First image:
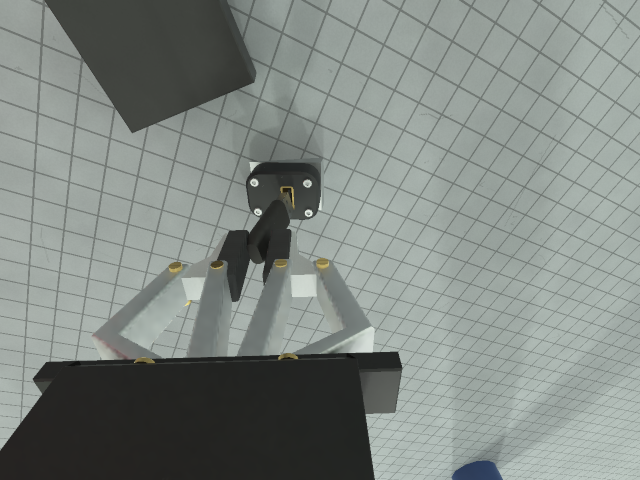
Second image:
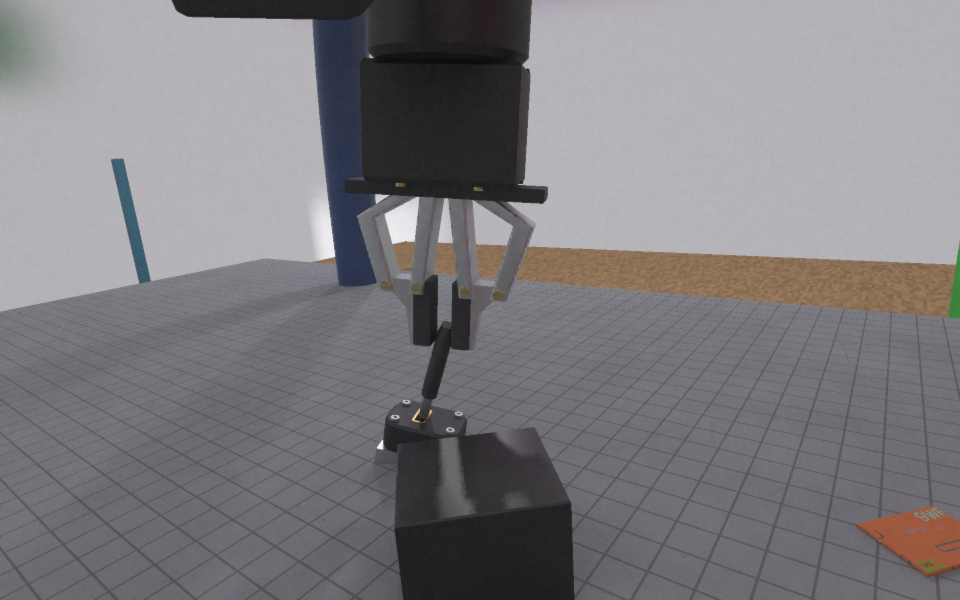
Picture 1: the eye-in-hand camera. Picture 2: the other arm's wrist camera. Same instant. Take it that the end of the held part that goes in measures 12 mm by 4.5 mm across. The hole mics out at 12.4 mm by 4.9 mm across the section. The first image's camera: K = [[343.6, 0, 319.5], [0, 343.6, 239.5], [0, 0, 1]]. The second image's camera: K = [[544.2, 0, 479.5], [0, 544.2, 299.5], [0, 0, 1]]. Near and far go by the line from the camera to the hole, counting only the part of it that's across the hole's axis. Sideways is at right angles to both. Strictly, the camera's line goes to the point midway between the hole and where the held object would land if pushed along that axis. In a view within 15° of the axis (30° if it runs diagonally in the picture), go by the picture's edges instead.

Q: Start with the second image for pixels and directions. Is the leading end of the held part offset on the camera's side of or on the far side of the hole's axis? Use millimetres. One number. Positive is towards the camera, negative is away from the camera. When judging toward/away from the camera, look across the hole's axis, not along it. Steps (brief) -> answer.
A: The second image: tip at (423, 413), hole at (422, 415)
The first image: tip at (287, 202), hole at (287, 198)
Let g be the gap along the axis, d the offset away from the second image's camera, and s the offset to the right in the second image
s ≈ 0.5 mm
In the second image it looks 1.3 mm out along the axis: 0.87 g + 0.49 d = 1.3
In the first image it looks 0.7 mm across the axis (right is positive): 0.59 d - 0.81 s = 0.7
Solving: g = 0.4 mm, d = 1.9 mm
So: -1.9

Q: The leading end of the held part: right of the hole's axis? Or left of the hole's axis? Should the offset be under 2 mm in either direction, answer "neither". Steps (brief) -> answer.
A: Tip at (423, 413), hole at (422, 415)
Gap along the axis ≈ 0.5 mm
Pushed straight in, it lands at (423, 413)
Its miss has a component of 1.1 px right
Scale that way ≈ 1.99 px/mm
Offset = 1.1 / 1.99 = 0.6 mm
So: neither

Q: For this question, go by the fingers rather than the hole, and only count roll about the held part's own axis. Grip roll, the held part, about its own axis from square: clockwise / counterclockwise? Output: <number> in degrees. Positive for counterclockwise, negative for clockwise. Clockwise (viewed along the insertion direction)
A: 13

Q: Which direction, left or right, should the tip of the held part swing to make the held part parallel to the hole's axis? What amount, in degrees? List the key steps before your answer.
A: Tip at (423, 413)
30 mm back along its center line: (438, 360)
If it were straight, that would be at (430, 358)
The difference has a component of 7.7 px right
At about 2.04 px/mm, that's 7.7 / 2.04 = 3.8 mm
Its rear end leans asin(3.8 / 30) = 7° that way, so its tip points left
So: 7° right

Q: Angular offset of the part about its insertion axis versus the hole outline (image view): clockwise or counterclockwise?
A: counterclockwise

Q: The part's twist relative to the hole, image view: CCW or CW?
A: CCW

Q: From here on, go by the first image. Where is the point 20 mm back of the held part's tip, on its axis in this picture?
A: (276, 220)

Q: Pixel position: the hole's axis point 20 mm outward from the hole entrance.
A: (280, 216)

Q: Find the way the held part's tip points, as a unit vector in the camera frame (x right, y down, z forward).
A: [0.21, -0.54, 0.82]

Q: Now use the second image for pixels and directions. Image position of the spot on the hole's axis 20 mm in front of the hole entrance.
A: (426, 379)

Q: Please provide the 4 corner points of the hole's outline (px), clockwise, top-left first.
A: (421, 408), (430, 411), (423, 422), (413, 420)

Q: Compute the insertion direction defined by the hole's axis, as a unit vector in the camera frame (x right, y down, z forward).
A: [-0.14, 0.95, 0.29]

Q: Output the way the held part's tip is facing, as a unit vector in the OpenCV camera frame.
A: [-0.27, 0.92, 0.28]

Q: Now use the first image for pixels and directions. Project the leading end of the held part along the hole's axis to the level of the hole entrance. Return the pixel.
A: (287, 202)
